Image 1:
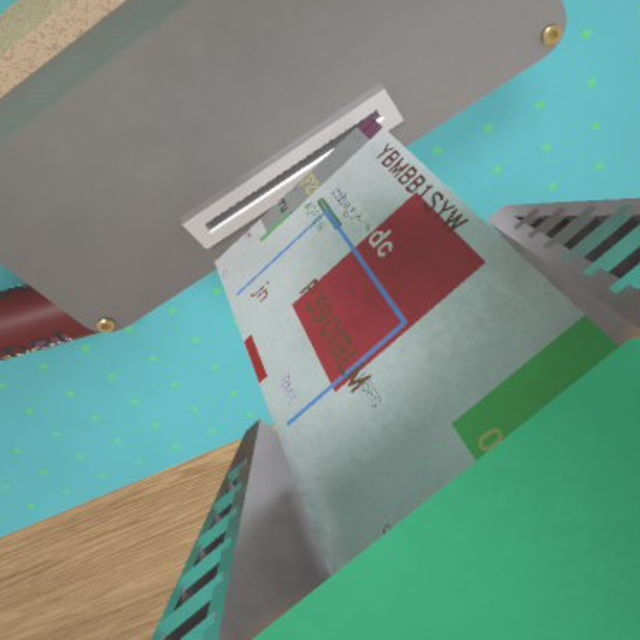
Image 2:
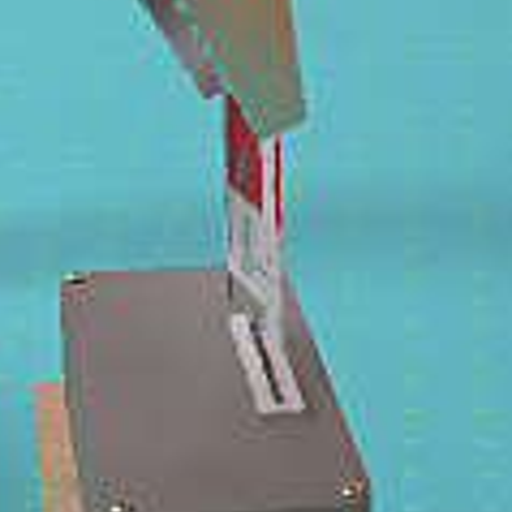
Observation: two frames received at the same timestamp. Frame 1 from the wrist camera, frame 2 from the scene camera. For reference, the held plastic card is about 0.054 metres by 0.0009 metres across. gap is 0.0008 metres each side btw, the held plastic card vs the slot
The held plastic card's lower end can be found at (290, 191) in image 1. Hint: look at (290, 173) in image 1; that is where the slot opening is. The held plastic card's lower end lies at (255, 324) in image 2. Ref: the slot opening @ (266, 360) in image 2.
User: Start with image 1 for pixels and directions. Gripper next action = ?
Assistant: Tilt the held plastic card's back end 7° left and 2° away from the camera, pivoting on its tip. Twist it 7° clockwise, as seen from its back end. Move the held plastic card 1.6 mm right and 2.4 mm away from the camera. Then slide it straight in.
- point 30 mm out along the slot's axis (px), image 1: (316, 241)
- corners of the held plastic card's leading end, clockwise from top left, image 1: (218, 258), (365, 118), (367, 120), (220, 259)
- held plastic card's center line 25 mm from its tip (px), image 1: (324, 244)
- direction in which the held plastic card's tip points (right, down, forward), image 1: [-0.28, -0.50, 0.82]
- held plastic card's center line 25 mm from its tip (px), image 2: (252, 232)
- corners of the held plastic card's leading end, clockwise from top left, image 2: (229, 300), (233, 300), (283, 350), (280, 350)
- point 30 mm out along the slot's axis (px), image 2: (264, 256)
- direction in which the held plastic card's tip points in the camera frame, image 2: [0.05, 0.95, 0.32]
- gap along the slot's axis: 11.1 mm
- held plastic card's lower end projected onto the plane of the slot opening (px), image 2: (256, 362)
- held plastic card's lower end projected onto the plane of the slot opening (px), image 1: (282, 168)
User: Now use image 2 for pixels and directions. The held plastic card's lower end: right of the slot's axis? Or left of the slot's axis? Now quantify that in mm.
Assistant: 2.6 mm left
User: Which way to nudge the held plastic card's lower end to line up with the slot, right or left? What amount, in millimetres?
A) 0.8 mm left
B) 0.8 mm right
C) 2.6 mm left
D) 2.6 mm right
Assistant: D
